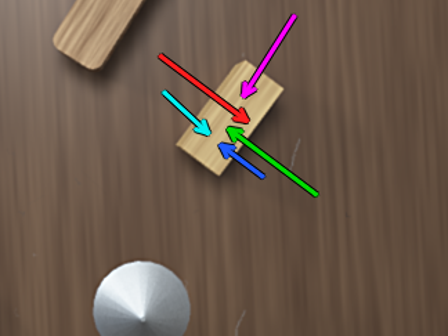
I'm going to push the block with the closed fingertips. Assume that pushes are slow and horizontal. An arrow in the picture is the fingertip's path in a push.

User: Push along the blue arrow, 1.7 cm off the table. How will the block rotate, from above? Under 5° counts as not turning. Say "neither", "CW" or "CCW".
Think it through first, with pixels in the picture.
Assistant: The push goes from (262, 176) to (221, 145).
In the picture, it goes mostly left.
The center of mass is at (227, 118).
The push's line passes below the center of mass.
Pushing left, below the center of mass, turns it clockwise.
Answer: CW
